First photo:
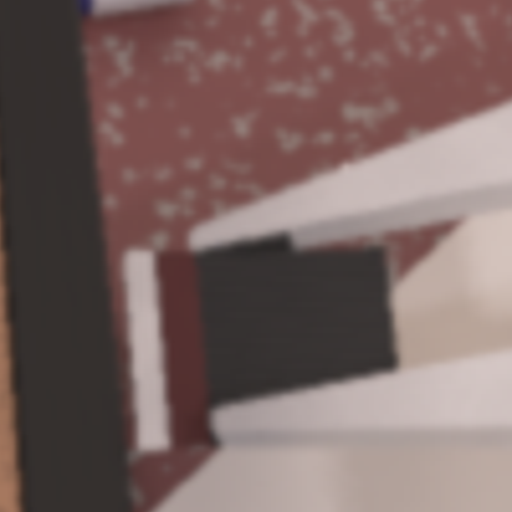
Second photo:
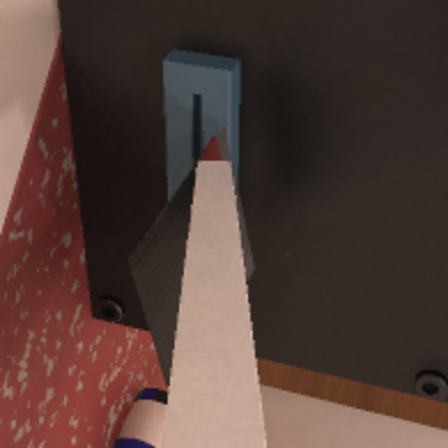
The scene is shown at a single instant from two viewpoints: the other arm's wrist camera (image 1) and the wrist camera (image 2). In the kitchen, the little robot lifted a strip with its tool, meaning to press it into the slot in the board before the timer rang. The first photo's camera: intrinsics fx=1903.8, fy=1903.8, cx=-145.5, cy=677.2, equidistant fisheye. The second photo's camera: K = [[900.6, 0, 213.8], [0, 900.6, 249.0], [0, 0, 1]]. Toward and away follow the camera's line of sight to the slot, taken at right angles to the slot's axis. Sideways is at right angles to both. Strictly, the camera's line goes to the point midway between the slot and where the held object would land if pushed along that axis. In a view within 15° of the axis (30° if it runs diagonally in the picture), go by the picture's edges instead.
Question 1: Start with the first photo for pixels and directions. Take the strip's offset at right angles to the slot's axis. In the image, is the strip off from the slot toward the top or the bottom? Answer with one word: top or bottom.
top
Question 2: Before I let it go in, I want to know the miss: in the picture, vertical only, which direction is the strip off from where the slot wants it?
Up
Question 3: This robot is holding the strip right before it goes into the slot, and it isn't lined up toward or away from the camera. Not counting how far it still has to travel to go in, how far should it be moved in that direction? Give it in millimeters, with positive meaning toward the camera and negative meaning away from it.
-6 mm
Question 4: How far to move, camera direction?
6 mm away from the camera.
